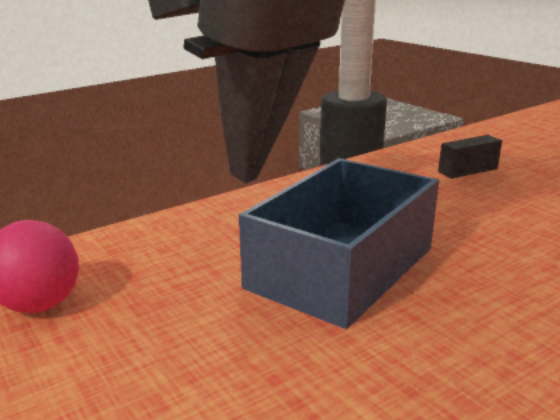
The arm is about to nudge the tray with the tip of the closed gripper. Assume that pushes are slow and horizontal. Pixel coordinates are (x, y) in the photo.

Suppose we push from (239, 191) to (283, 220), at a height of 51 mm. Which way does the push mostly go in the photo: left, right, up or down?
right

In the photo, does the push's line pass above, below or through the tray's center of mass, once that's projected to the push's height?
Below it

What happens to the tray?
It slides, and turns counterclockwise by about 20° (seen from above).
